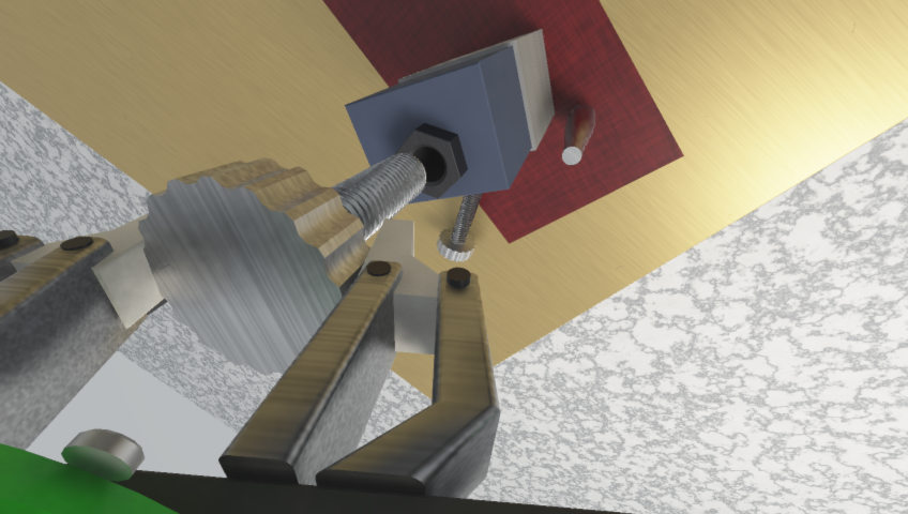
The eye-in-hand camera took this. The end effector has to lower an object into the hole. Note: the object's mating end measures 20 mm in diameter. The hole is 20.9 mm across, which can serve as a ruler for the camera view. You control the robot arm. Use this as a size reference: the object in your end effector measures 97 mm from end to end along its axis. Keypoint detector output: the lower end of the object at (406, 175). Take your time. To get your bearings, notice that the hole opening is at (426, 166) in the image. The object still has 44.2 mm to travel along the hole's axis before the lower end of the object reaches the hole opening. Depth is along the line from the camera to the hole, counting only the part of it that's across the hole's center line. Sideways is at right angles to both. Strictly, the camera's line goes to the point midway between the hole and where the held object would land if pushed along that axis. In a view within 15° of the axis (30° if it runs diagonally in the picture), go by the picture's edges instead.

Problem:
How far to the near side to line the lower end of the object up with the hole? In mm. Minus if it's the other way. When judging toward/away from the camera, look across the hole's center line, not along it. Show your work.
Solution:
Leading end at (406, 175), hole at (426, 166)
Gap along the axis ≈ 44.2 mm
Pushed straight in, it lands at (442, 143)
Its miss has a component of 26.2 px to the near side
Scale that way ≈ 1.58 px/mm
Offset = 26.2 / 1.58 = 16.6 mm
So: -16.6
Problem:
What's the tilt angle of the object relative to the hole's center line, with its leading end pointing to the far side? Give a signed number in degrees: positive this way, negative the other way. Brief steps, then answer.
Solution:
If it were straight, the object would be seen about 36° from end-on
It's seen about 26° from end-on
Its back end leans 36 - 26 = 10° to the near side, so its leading end points to the far side
So: 10
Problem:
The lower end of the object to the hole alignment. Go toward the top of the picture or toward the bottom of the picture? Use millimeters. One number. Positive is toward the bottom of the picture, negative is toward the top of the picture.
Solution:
3.4
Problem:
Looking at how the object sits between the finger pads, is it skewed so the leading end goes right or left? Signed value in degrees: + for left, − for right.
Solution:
-11
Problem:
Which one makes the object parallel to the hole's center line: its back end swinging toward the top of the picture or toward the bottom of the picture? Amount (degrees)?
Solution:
Down, 2 degrees
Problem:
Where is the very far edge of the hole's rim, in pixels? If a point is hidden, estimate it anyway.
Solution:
(415, 176)
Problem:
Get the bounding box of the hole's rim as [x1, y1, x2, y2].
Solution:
[410, 147, 443, 183]
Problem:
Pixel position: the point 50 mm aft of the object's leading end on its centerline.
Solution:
(350, 213)
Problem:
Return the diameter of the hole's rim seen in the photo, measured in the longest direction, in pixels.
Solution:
38 px
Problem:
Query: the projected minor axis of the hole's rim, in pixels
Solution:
31 px
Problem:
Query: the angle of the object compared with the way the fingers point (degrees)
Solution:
12 degrees
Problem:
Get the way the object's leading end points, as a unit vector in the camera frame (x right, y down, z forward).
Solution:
[0.24, -0.45, 0.86]
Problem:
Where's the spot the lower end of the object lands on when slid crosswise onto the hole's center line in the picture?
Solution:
(389, 199)
